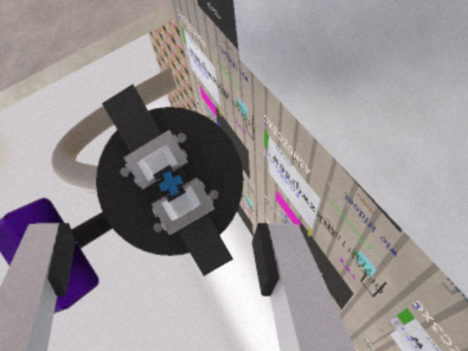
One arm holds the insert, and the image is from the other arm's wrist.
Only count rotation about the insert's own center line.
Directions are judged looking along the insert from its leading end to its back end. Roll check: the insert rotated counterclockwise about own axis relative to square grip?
No
